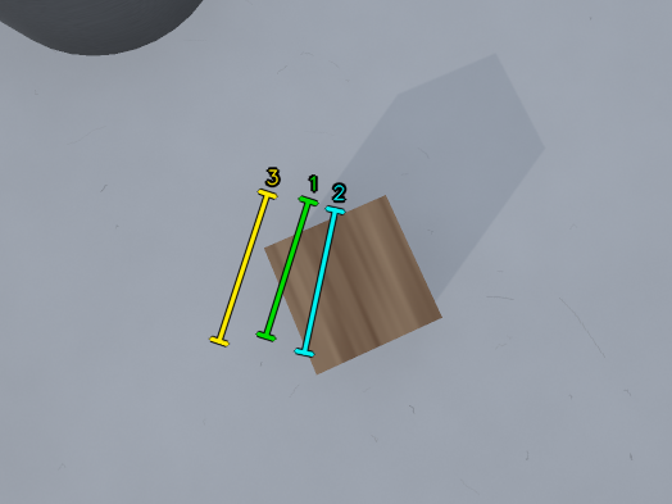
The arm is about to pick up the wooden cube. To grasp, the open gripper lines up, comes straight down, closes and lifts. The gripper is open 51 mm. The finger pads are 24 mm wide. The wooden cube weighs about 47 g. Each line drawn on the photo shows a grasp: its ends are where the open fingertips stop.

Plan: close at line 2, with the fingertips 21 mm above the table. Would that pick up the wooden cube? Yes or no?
No
